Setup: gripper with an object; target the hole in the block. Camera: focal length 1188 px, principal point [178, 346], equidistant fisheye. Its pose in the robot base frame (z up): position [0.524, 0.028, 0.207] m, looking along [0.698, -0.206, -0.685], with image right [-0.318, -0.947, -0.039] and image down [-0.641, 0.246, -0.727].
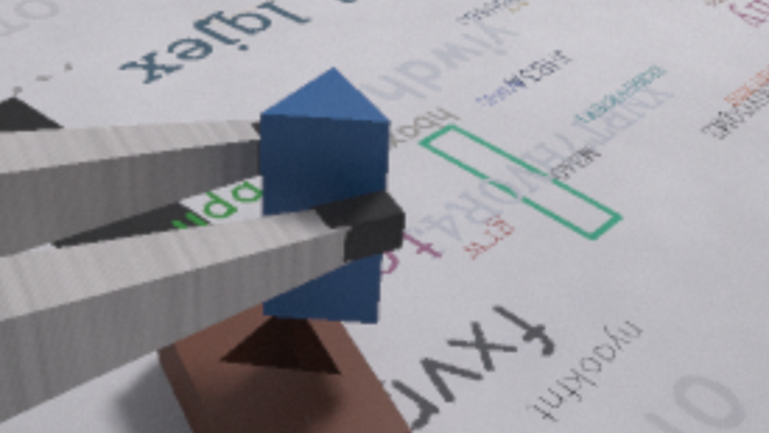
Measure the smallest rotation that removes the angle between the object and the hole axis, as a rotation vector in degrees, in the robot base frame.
[0, -3, 0]
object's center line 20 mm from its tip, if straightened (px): [327, 221]
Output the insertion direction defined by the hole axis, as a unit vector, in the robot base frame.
[0.00, 0.00, -1.00]
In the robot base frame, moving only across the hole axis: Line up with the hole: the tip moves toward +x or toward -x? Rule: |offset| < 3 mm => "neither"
neither
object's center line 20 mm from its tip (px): [325, 219]
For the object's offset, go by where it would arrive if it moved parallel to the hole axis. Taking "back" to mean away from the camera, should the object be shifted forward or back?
forward
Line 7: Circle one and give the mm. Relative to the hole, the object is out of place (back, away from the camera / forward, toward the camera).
Back, away from the camera, 2.0 mm
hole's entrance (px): [284, 343]
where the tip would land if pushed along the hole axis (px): [320, 338]
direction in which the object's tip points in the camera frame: [0.05, 0.76, 0.65]
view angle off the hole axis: 47 degrees
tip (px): [323, 299]
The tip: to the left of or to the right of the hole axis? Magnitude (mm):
7.6 mm right
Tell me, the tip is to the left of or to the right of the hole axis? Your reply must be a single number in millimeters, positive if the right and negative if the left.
7.6
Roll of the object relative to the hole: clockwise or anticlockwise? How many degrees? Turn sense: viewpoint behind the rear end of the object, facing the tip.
1 degree anticlockwise
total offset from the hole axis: 7.9 mm
